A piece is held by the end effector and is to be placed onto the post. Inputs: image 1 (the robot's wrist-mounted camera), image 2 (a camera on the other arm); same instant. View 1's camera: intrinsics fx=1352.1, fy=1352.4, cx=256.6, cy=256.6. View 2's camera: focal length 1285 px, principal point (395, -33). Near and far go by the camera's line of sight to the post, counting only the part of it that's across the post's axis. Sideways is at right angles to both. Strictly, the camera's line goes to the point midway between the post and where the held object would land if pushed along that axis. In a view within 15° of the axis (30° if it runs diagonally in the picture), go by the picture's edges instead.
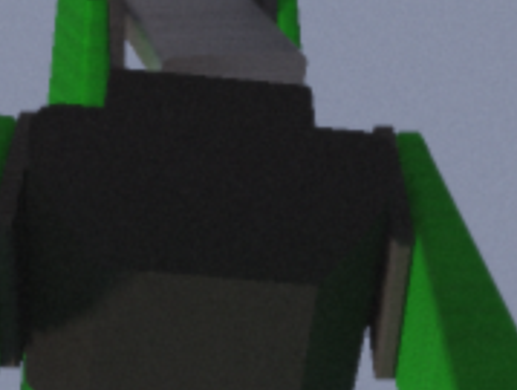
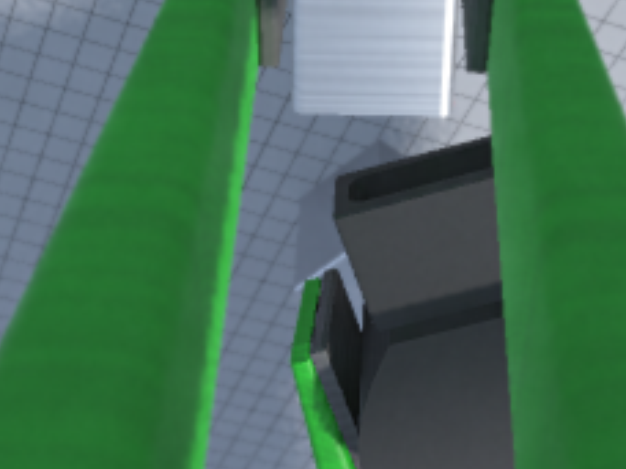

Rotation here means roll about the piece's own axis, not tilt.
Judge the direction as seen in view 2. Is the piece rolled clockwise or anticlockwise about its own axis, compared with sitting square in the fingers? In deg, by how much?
Anticlockwise, 3°

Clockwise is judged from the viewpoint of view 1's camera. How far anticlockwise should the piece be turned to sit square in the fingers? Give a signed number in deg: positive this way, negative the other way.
3

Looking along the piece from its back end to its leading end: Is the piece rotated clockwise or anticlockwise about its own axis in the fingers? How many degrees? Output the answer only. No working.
Clockwise, 3°
